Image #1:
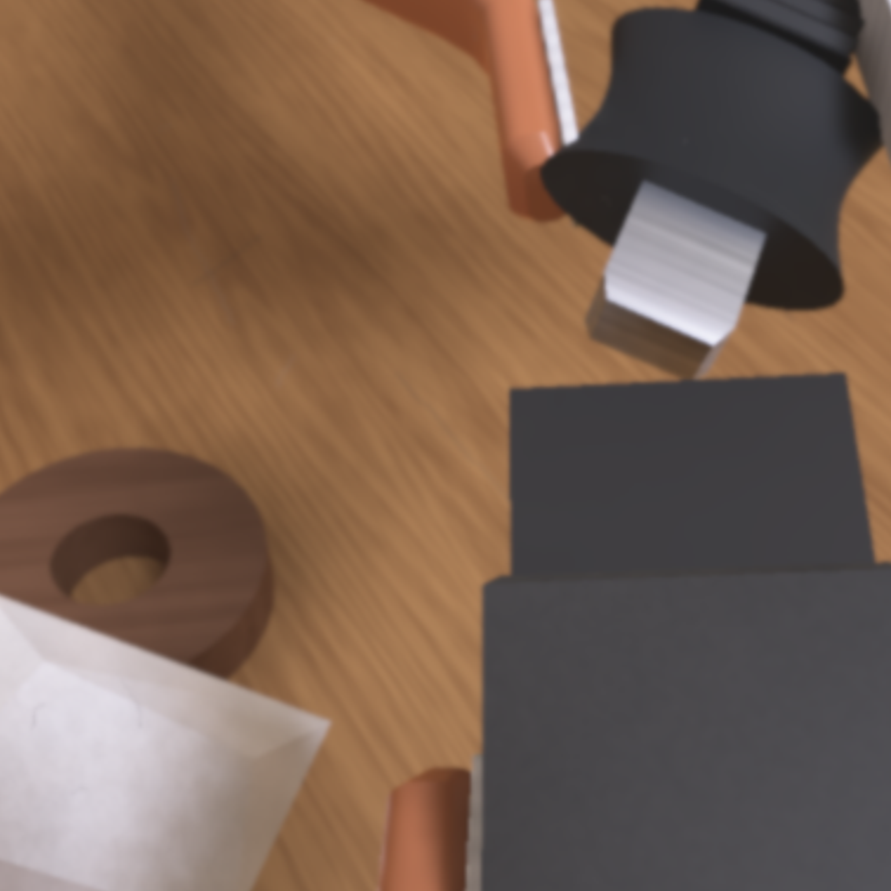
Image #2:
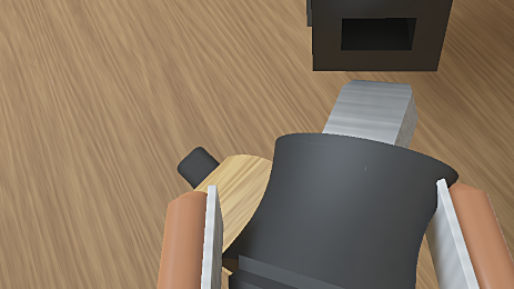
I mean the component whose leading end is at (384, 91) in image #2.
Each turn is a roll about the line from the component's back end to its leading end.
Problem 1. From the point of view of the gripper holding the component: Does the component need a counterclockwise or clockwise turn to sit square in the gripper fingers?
clockwise
